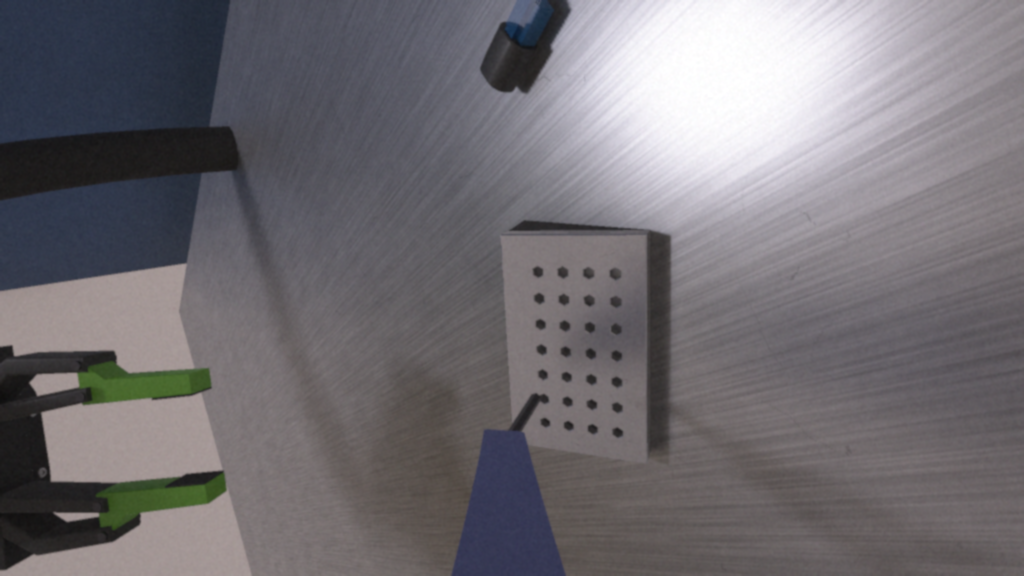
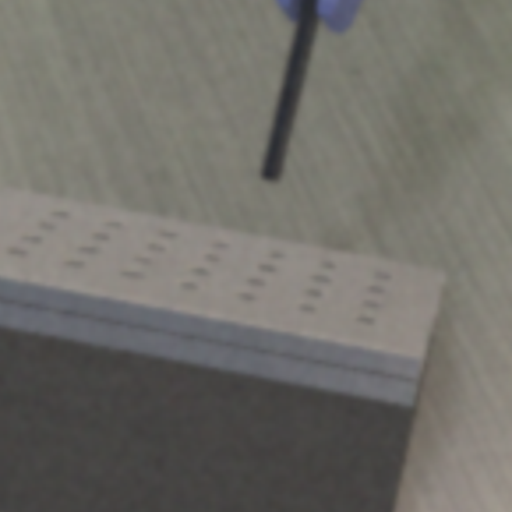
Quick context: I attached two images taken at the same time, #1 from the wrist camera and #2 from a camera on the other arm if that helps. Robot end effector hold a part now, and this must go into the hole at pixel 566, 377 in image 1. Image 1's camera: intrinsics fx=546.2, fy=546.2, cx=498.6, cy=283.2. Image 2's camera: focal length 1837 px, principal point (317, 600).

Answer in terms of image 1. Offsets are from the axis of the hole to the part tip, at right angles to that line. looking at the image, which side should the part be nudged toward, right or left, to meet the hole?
right

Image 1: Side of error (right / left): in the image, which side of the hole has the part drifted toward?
Left

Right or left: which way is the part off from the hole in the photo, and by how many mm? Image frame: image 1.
Left, 5.1 mm

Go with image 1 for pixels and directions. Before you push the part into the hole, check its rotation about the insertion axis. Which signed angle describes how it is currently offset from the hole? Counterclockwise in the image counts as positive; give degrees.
-9.3°

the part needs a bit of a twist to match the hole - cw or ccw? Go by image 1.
ccw

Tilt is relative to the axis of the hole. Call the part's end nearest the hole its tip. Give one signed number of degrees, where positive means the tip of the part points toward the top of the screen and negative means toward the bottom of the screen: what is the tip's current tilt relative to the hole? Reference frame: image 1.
5.4
